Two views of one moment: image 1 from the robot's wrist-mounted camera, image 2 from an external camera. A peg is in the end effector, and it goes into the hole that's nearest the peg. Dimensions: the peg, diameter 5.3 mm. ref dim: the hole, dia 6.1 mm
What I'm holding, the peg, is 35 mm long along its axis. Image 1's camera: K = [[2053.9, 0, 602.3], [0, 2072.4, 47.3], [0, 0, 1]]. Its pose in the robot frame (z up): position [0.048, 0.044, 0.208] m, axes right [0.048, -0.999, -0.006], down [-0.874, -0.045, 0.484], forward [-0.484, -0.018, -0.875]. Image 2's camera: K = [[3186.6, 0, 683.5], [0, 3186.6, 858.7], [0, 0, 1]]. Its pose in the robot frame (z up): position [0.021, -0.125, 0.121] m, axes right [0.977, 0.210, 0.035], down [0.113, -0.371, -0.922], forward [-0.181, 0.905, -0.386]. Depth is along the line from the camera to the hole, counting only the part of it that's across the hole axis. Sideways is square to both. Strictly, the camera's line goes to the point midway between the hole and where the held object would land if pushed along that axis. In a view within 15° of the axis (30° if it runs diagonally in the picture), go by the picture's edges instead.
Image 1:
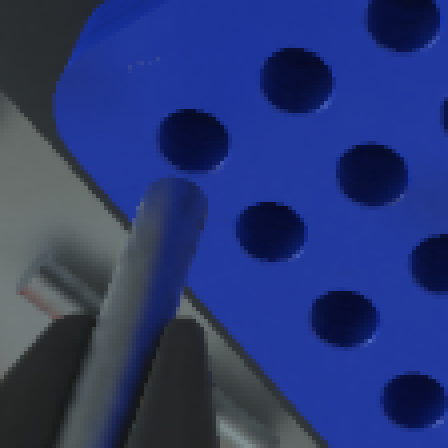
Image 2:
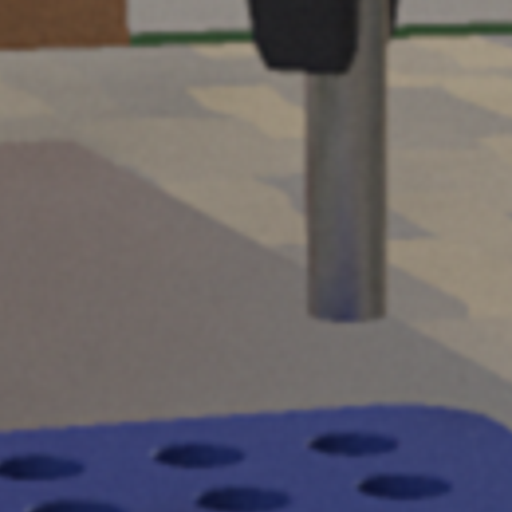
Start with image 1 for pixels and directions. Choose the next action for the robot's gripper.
It's lined up and straight, so slide it straight in.
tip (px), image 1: [175, 204]
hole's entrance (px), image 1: [193, 142]
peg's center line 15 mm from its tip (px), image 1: [136, 319]
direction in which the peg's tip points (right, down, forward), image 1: [0.01, -0.48, 0.88]
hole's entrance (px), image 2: [353, 442]
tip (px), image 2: [347, 313]
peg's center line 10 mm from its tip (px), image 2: [346, 161]
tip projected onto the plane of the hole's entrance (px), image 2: [347, 443]
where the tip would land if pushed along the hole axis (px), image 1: [195, 145]
